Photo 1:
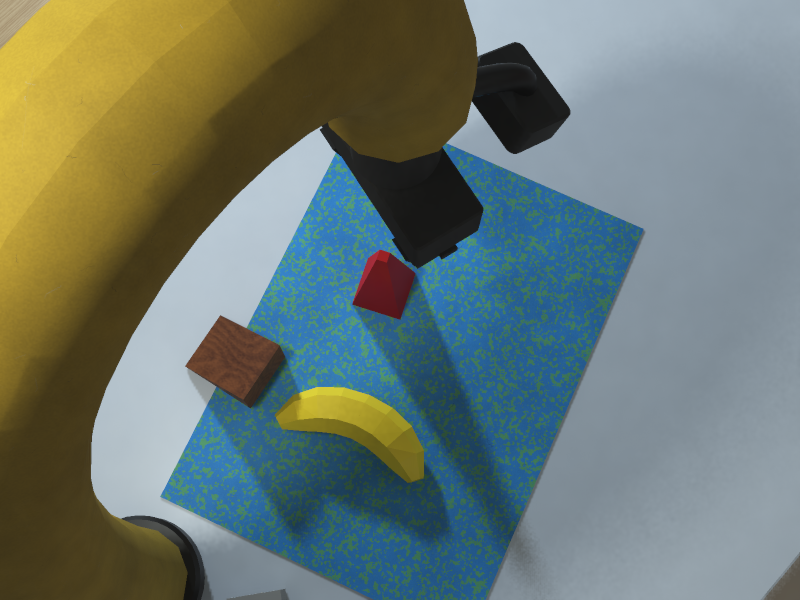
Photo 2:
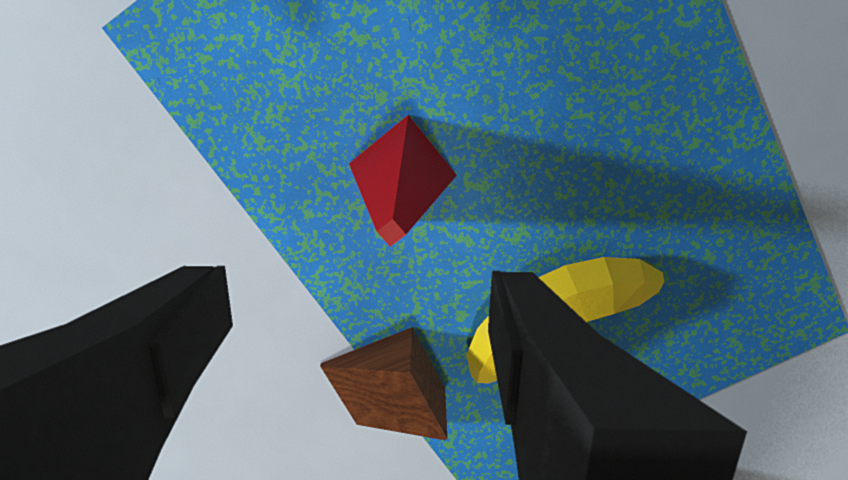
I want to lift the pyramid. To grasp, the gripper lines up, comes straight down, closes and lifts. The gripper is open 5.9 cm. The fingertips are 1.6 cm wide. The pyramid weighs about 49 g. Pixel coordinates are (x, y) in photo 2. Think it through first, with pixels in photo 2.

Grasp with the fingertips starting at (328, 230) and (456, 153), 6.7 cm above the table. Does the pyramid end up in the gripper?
Way in: clear.
The fingers overlap it by 2.2 cm from their tips.
Width at the pads: 1.5 cm
Once gripped, the pads press on it about 10° from head-on.
Weight: about 49 g
Center of mass: (400, 184), 0.4 cm horizontally from the middle of where it's gripped
The pads can hold that.
Answer: Yes.
